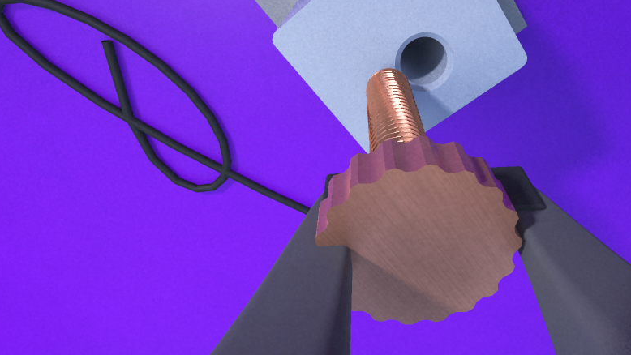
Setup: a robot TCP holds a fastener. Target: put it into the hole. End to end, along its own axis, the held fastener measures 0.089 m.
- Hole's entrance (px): (424, 63)
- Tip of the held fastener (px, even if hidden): (388, 89)
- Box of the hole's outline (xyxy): [400, 38, 447, 86]
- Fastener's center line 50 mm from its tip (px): (400, 155)
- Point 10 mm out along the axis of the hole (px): (427, 71)
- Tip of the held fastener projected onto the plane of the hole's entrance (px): (387, 83)
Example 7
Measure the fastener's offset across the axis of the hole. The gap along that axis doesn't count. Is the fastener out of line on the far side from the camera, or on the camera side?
On the far side from the camera, 4 mm.
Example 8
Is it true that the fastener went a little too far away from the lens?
Yes
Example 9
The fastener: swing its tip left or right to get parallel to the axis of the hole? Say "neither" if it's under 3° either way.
neither
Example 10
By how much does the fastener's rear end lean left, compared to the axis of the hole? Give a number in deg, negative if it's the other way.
-1
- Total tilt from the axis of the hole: 1°
